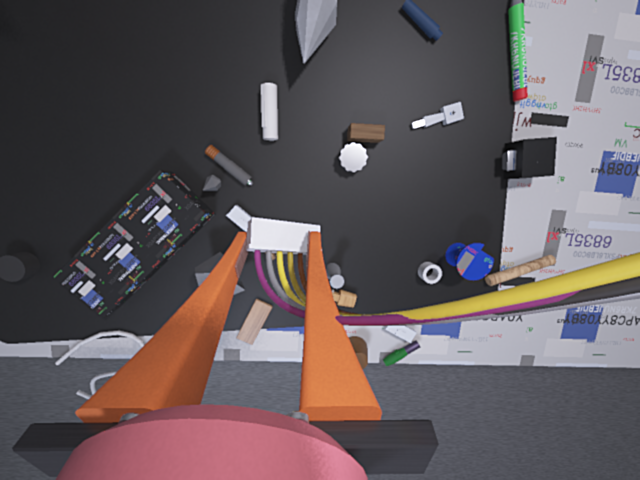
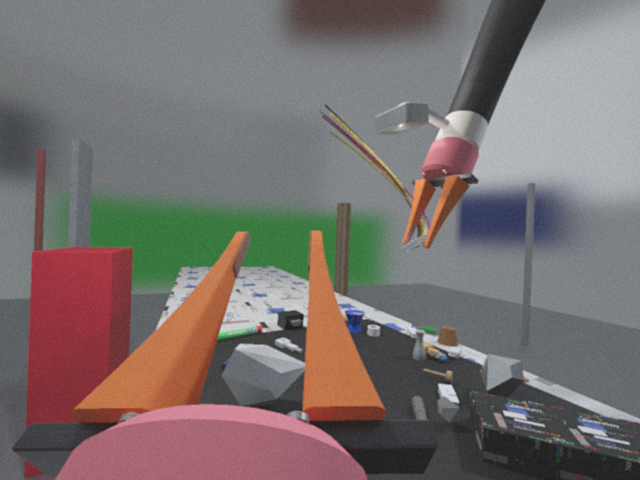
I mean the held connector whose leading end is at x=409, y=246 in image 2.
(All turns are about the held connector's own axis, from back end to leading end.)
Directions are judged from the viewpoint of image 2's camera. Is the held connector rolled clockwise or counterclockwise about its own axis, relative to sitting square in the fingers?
counterclockwise
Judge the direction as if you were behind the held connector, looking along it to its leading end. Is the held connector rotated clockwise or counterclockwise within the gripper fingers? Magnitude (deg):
29° clockwise
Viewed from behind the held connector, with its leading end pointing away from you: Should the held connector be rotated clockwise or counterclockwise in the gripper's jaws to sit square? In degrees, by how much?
29° counterclockwise
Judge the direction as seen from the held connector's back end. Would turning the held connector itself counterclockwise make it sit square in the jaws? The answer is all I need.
yes
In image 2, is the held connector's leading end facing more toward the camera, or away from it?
toward
